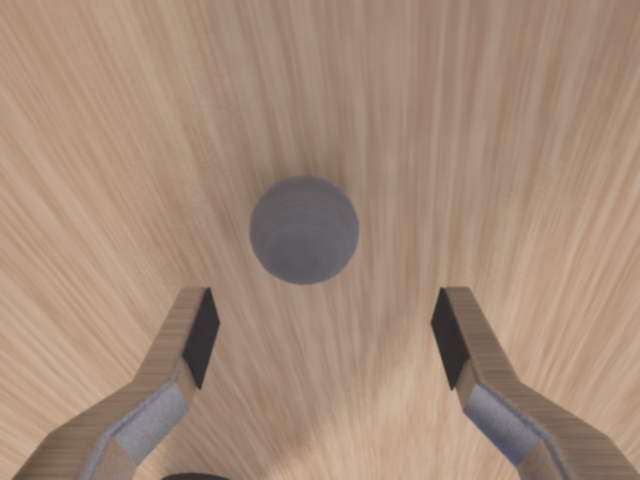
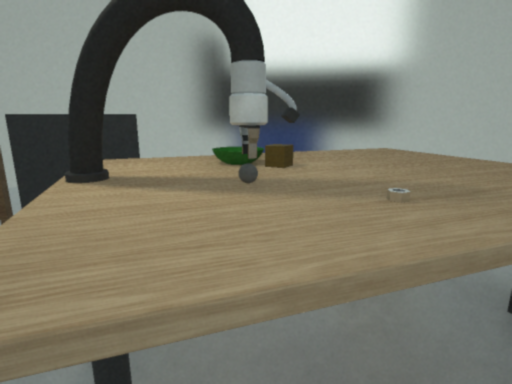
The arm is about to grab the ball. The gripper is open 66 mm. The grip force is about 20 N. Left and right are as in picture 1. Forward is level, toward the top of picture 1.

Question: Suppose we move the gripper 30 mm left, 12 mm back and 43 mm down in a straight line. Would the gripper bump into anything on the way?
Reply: Yes
